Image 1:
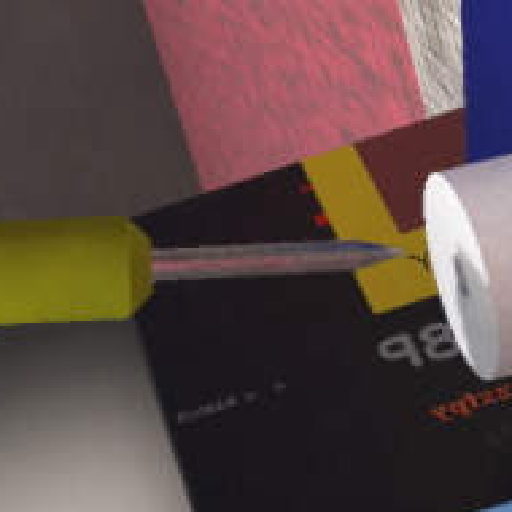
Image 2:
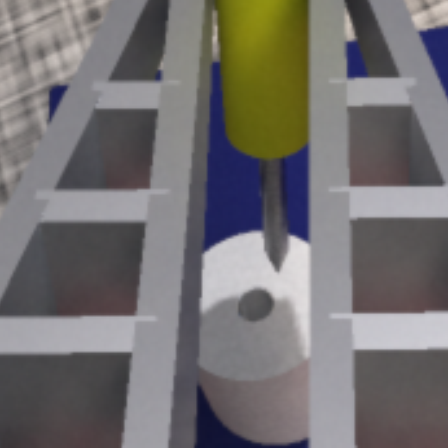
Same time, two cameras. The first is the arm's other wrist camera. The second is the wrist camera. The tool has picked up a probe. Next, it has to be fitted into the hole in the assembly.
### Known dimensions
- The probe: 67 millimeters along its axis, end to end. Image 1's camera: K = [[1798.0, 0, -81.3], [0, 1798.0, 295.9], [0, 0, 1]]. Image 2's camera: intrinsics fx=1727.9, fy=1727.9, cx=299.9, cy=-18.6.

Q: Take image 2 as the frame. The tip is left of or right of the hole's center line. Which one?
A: Right

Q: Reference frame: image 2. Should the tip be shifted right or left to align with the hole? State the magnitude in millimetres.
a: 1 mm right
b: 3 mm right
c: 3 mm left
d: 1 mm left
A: c

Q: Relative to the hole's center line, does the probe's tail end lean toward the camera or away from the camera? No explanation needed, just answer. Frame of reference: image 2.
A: Away

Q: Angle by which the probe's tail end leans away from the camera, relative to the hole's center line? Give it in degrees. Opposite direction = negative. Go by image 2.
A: 4.3

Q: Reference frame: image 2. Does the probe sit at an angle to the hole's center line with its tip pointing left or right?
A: Left

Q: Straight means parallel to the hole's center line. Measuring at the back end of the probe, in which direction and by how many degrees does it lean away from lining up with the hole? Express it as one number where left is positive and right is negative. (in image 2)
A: -10.5°

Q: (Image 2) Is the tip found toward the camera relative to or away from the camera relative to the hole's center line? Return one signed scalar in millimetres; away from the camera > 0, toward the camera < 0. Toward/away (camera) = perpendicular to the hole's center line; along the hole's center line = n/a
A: 0

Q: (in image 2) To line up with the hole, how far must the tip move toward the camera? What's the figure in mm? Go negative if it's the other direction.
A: 0

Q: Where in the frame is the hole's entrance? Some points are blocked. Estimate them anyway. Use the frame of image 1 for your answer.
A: [459, 277]

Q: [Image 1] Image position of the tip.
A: [403, 252]

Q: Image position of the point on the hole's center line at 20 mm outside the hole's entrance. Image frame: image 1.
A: [226, 335]

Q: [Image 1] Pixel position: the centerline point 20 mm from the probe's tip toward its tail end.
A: [161, 264]

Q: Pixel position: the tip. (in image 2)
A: [277, 271]

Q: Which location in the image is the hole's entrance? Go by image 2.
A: [255, 303]

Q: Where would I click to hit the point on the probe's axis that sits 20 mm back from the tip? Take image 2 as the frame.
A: [271, 145]

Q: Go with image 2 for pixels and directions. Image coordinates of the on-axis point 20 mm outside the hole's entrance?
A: [215, 205]

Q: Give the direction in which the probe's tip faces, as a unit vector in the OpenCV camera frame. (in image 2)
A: [0.02, 0.73, 0.68]

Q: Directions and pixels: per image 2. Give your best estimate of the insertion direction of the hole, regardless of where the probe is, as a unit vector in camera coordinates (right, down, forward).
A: [0.17, 0.62, 0.76]

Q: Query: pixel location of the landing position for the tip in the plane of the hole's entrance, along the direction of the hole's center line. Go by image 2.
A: [285, 291]

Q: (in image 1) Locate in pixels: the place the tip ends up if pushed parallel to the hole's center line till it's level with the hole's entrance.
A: [454, 239]
